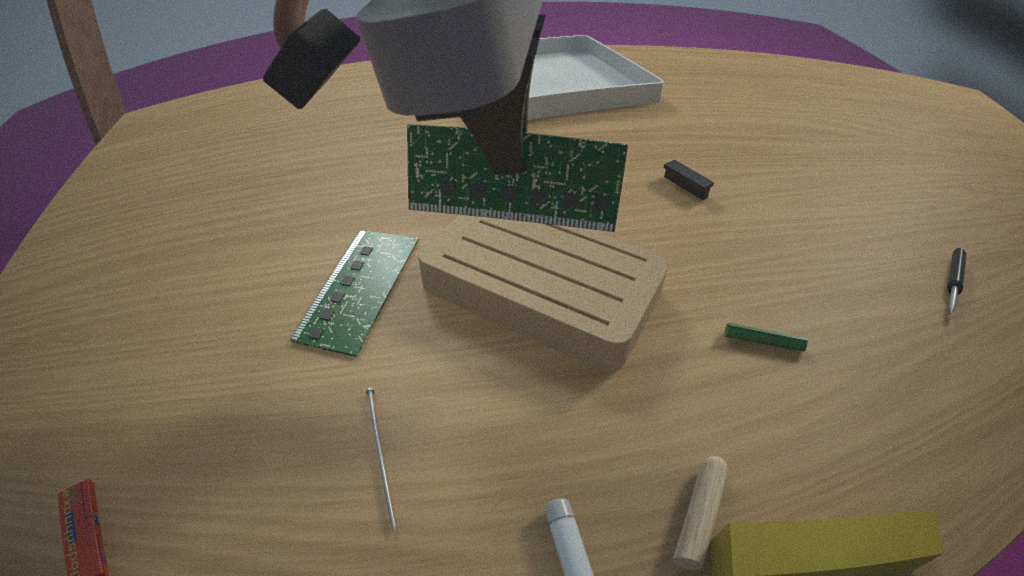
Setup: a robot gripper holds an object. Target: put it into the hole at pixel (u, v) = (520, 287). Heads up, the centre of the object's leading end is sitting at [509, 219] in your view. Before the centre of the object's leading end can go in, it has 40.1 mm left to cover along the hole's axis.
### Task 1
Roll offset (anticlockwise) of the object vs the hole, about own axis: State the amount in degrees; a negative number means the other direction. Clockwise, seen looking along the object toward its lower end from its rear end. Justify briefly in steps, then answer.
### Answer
Across its lower end, its midline runs from [414, 209] to [609, 231]
Matched to the hole, that would run from [431, 197] to [602, 247]
So it's rolled about 23° anticlockwise
So: 23
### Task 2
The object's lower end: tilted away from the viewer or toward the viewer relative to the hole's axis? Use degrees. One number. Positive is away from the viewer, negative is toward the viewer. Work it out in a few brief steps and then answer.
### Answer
If it were straight, the object would be seen about 53° from end-on
It's seen about 66° from end-on
Its rear end leans 66 - 53 = 13° away from the viewer, so its lower end points toward the viewer
So: -13
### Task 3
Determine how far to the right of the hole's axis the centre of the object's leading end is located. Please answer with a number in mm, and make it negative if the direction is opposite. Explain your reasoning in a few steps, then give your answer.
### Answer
Lower end at [509, 219], hole at [520, 287]
Gap along the axis ≈ 40.1 mm
Pushed straight in, it lands at [509, 281]
Its miss has a component of 11.2 px to the left
Scale that way ≈ 1.95 px/mm
Offset = 11.2 / 1.95 = 5.7 mm
So: -5.7
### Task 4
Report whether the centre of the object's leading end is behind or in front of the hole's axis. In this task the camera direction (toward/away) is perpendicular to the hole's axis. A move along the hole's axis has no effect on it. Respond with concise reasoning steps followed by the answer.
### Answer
Lower end at [509, 219], hole at [520, 287]
Gap along the axis ≈ 40.1 mm
Pushed straight in, it lands at [509, 281]
Its miss has a component of 5.1 px away from the viewer
Scale that way ≈ 1.35 px/mm
Offset = 5.1 / 1.35 = 3.8 mm
So: behind
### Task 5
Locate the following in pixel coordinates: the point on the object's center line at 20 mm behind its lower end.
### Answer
[512, 178]
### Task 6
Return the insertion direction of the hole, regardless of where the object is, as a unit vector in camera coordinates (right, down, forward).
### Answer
[0.00, 0.72, 0.70]
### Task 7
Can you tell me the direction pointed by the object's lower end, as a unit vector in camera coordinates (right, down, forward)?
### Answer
[-0.06, 0.85, 0.52]
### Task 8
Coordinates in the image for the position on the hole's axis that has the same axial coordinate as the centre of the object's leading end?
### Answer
[522, 224]
